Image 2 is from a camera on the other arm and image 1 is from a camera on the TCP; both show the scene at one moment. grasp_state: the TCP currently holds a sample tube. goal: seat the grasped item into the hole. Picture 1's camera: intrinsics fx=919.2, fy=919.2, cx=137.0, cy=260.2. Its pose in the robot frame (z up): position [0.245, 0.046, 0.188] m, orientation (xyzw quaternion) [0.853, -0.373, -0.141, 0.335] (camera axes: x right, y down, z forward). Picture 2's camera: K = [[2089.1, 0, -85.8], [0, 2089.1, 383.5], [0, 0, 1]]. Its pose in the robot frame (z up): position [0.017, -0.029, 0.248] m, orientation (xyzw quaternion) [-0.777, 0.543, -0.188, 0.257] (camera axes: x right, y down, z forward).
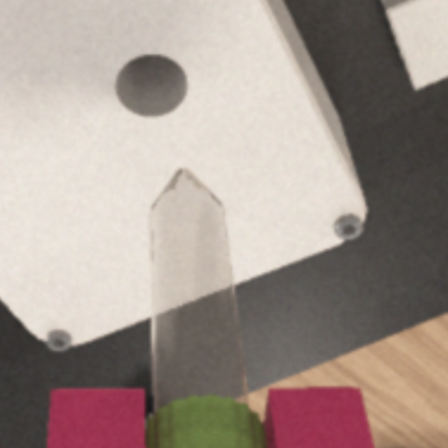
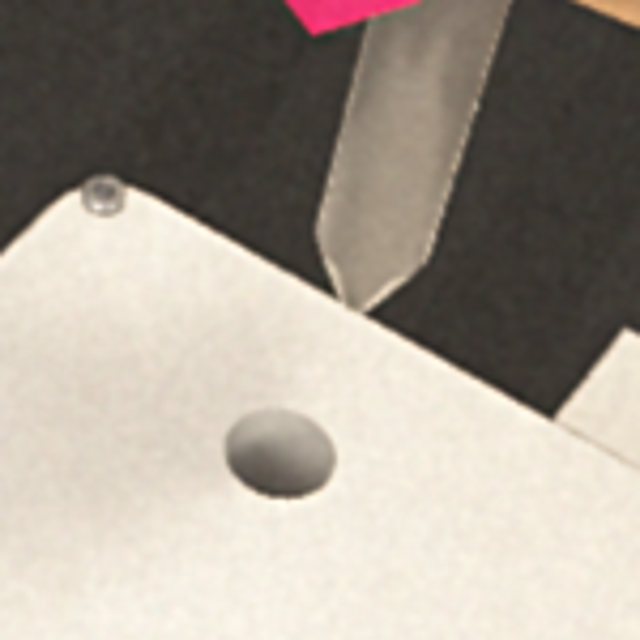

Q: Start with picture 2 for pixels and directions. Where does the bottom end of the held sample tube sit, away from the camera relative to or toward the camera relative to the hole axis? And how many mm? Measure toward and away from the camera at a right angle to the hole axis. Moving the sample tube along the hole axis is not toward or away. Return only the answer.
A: 3 mm away

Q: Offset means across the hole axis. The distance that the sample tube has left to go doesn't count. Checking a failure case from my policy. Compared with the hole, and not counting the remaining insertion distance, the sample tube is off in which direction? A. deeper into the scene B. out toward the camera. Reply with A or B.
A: A

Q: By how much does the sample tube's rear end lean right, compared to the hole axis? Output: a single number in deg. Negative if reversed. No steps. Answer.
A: 0.0

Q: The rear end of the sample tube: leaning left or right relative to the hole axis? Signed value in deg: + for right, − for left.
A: 0.0

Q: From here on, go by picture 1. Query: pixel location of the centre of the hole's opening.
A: x=151, y=86

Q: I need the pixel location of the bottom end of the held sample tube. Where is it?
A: x=183, y=175

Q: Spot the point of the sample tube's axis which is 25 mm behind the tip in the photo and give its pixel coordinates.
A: x=191, y=274

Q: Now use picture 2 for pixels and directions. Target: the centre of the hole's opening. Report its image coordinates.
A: x=280, y=453

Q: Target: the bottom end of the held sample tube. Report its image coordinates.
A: x=355, y=302

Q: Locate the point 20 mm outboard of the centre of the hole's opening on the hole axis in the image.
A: x=305, y=356

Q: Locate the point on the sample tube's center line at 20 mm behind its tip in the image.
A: x=388, y=186

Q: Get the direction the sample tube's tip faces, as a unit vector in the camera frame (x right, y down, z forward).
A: [-0.01, 0.60, 0.80]

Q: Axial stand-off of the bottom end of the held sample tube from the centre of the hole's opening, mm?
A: 28 mm

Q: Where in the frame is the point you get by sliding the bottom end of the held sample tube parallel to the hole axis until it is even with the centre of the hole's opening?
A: x=315, y=442

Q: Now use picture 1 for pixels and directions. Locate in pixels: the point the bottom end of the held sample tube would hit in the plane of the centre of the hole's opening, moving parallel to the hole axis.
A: x=176, y=87
